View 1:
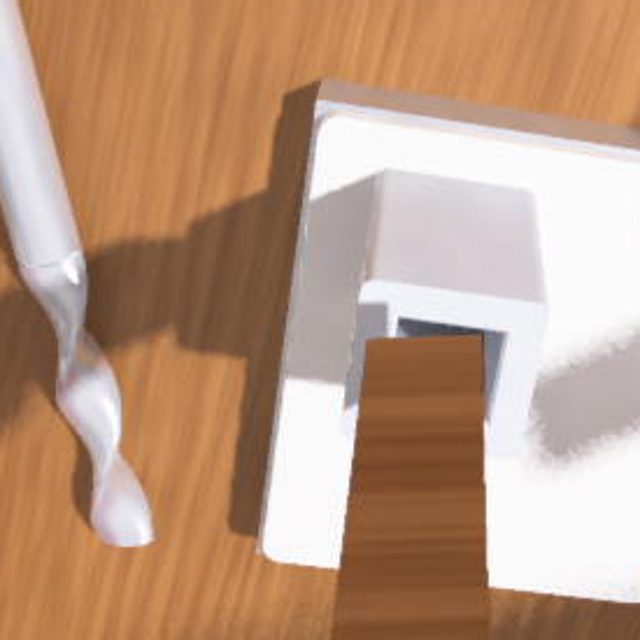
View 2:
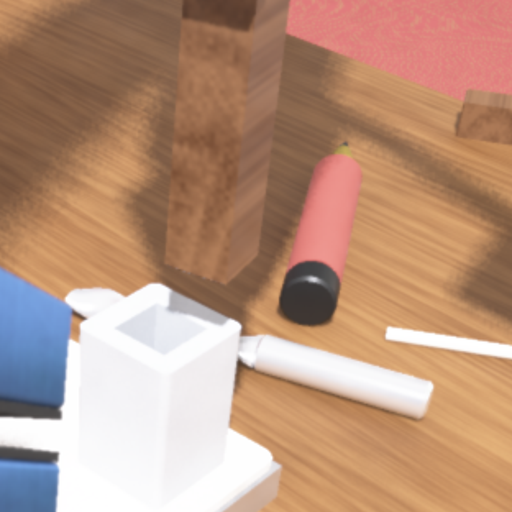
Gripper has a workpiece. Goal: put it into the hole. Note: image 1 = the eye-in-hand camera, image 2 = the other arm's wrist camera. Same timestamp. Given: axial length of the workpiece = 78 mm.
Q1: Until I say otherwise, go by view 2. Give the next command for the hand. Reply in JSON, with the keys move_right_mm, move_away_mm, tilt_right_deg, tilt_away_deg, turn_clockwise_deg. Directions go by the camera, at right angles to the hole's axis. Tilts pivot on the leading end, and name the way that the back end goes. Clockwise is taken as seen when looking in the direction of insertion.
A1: {"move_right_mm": -10.0, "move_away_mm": 3.2, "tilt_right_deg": 0, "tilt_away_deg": 0, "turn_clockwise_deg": 11}
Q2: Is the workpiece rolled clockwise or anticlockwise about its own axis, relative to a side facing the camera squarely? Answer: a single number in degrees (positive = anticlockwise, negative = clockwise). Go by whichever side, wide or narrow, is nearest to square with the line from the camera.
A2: -25.3
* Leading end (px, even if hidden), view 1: (426,383)
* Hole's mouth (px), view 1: (443,372)
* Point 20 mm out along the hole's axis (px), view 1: (441,451)
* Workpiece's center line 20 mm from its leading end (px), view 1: (422,473)
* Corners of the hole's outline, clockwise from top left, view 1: (397,319), (504,334), (486,424), (382,410)
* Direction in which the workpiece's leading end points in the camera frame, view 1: [-0.05, -0.42, 0.91]
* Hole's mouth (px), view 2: (160,326)
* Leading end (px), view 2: (211,262)
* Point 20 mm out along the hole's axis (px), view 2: (165,249)
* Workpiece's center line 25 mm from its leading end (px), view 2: (221,153)
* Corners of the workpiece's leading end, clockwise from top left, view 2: (168,266), (198,240), (253,258), (224,285)
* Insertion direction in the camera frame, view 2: [-0.01, 0.77, 0.64]
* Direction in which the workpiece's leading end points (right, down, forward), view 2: [-0.01, 0.77, 0.64]
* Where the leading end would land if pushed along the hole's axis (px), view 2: (203,337)
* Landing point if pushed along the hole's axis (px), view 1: (429,311)
